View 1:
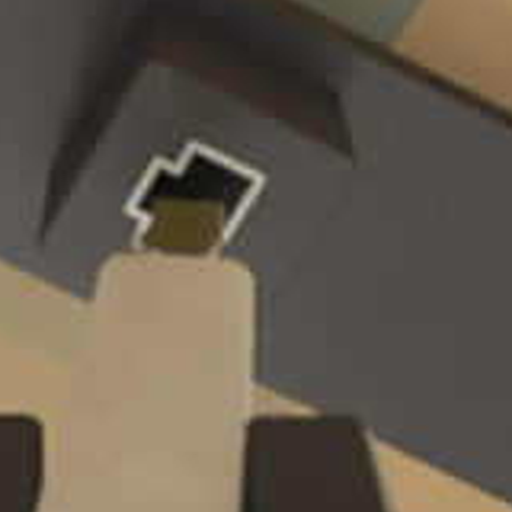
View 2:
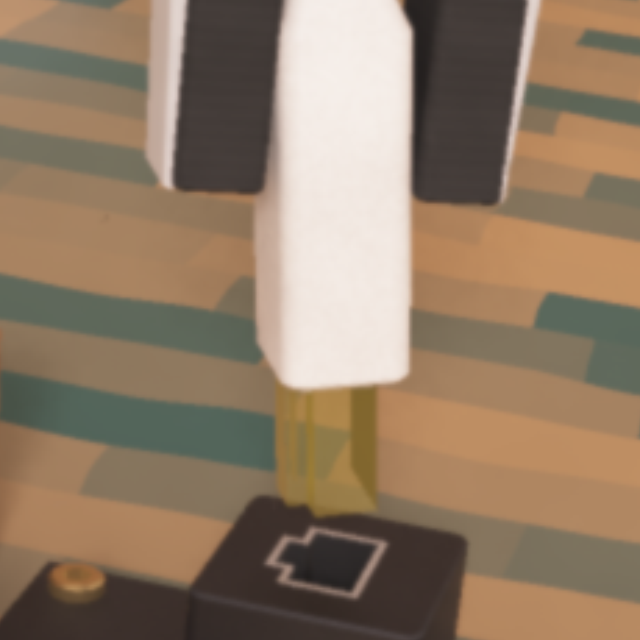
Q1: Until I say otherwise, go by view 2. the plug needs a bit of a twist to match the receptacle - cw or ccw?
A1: cw
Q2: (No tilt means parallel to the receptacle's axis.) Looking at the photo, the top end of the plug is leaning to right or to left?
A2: left
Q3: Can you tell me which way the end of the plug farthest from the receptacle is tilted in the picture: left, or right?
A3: Left
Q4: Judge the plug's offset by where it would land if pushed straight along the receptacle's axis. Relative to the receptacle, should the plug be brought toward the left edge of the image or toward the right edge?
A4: It should be brought toward the right edge.
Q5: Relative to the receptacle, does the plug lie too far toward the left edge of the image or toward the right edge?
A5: It lies too far toward the left edge.
